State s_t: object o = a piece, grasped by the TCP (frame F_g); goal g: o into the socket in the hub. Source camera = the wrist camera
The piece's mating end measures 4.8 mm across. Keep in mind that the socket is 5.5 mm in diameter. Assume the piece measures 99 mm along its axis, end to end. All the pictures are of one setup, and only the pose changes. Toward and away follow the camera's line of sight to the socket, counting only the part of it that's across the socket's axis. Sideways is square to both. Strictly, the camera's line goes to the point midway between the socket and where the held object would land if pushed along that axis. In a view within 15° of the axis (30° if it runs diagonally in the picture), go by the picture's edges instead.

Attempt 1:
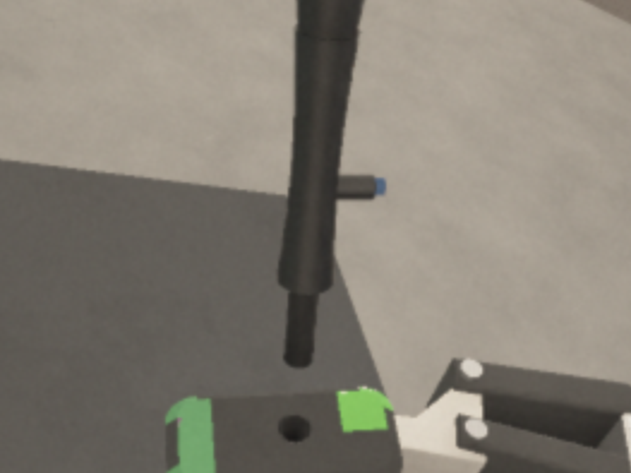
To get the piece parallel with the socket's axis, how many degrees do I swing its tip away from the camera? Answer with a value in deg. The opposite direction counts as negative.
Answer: +18

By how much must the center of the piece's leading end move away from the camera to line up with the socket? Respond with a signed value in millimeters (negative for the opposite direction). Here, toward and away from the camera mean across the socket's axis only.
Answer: -4.4

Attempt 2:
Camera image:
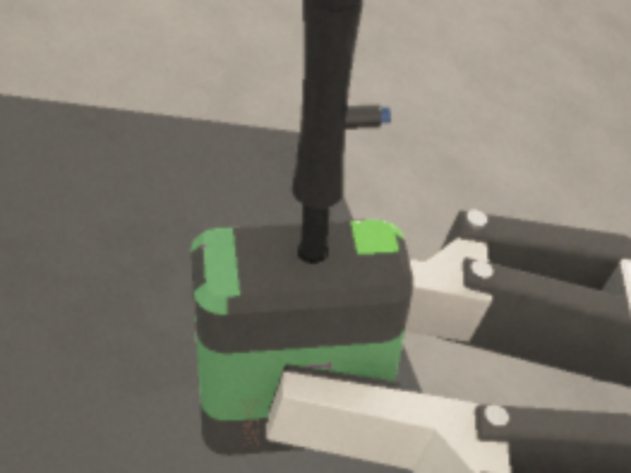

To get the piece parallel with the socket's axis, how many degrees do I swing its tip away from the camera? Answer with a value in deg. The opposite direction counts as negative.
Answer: 0

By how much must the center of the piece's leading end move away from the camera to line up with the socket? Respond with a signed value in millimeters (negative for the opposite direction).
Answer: -0.3

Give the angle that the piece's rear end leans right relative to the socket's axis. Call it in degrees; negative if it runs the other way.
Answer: 0

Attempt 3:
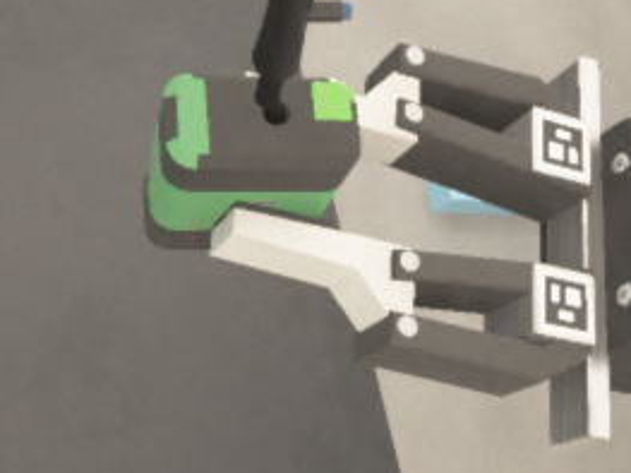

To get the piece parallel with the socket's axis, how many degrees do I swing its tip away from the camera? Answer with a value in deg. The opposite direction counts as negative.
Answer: -2

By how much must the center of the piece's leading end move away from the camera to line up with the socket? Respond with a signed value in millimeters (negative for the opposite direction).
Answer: +1.3

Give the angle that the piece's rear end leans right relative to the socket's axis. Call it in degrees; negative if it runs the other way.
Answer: -4

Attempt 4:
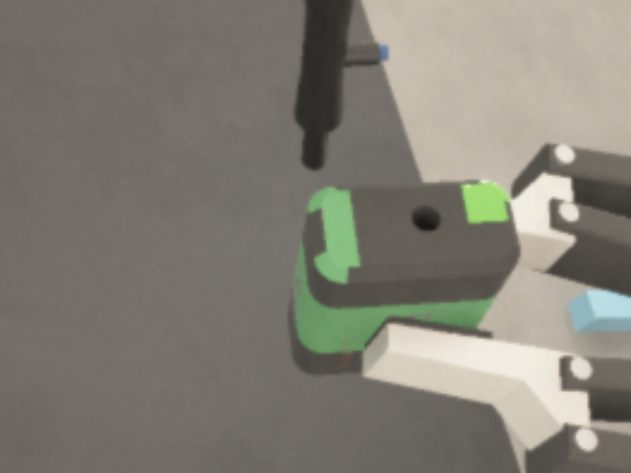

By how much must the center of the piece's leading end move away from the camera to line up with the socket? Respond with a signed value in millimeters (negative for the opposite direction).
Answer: -5.2

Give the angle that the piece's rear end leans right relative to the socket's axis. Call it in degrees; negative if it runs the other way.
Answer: -3

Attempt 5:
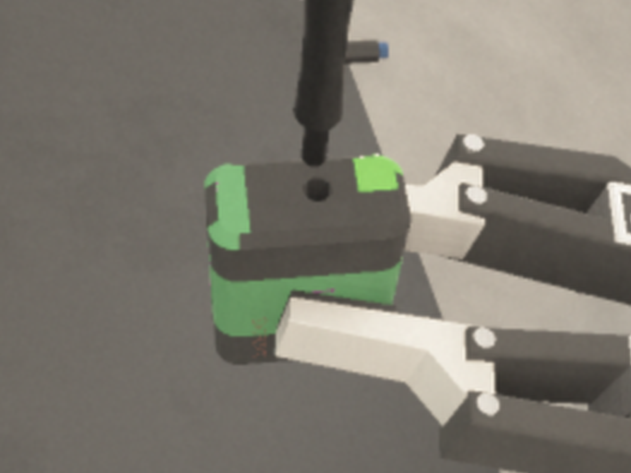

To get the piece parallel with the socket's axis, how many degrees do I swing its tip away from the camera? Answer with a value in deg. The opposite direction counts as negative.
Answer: -6

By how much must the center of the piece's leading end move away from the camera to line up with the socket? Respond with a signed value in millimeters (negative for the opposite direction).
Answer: -2.6

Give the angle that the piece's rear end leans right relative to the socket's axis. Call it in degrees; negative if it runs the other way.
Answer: 0

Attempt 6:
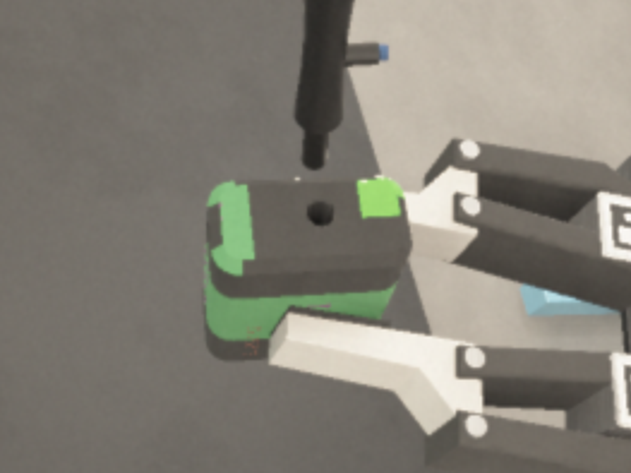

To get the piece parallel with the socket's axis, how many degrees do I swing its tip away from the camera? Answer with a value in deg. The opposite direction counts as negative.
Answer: +1

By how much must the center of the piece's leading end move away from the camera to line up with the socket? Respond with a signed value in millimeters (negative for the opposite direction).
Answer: -6.0

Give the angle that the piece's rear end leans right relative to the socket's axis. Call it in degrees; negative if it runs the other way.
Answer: -4

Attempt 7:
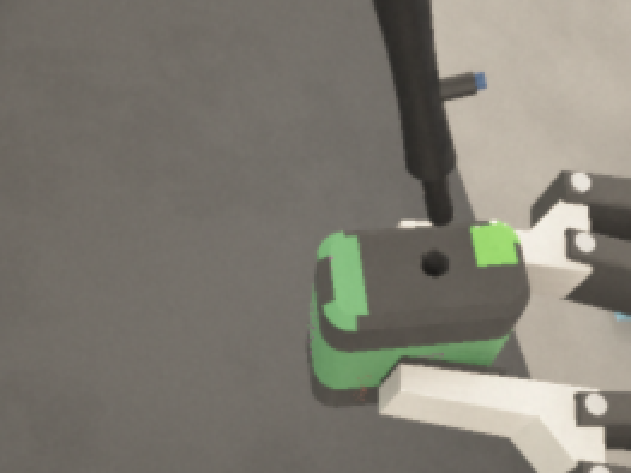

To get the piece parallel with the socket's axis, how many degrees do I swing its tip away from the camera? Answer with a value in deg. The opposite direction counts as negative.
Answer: +6

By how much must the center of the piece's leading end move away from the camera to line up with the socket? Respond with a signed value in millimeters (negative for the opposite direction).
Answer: -5.0

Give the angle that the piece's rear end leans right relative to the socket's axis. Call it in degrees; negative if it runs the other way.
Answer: -18

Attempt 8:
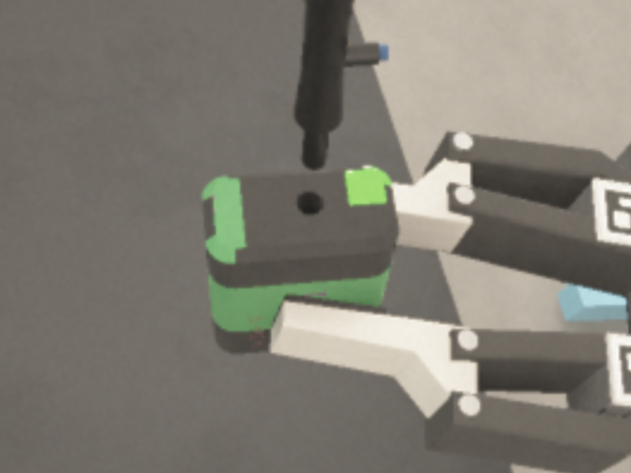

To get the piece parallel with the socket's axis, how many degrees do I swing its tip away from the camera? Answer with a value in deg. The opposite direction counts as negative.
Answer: 0

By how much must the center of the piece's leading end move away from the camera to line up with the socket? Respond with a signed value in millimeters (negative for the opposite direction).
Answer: 0.0

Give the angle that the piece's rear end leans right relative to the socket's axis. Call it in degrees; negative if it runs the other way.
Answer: 0
